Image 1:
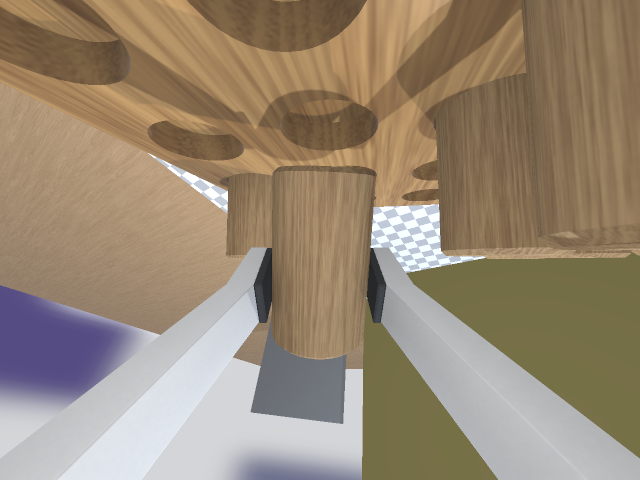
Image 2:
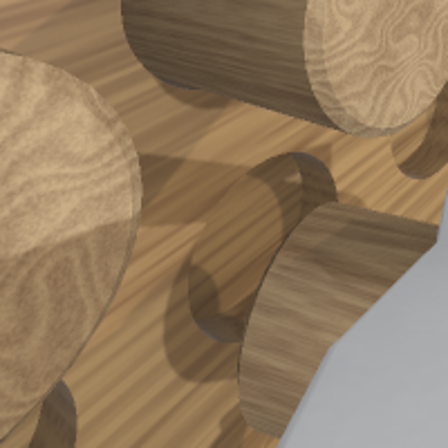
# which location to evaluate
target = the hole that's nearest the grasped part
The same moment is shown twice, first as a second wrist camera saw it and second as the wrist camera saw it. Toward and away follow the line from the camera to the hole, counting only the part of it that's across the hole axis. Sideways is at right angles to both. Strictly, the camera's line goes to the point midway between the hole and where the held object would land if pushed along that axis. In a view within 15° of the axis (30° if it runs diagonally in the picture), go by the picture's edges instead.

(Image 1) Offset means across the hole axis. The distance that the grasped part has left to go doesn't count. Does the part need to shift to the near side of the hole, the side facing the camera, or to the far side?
far

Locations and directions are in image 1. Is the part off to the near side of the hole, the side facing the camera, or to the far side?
near

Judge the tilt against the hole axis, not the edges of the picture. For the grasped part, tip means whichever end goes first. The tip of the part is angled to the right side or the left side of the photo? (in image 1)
It is angled to the right side.

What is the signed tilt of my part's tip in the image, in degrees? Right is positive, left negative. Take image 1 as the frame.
3°

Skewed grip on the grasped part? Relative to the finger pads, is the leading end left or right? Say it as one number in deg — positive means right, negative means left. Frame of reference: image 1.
2

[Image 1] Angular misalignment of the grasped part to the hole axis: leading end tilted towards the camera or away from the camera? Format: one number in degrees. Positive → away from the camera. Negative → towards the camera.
-15

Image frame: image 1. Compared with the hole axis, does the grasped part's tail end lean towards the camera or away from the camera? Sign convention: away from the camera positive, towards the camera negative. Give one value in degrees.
15
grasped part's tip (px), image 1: [324, 170]
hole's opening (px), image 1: [328, 129]
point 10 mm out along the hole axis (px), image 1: [328, 159]
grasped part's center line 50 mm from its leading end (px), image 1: [318, 324]
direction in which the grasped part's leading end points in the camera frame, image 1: [0.04, -0.98, -0.18]
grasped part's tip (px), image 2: [299, 304]
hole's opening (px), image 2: [272, 242]
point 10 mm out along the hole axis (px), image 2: [307, 260]
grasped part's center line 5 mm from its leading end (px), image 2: [326, 312]
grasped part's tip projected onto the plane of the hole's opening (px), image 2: [238, 270]
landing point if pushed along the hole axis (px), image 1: [324, 118]
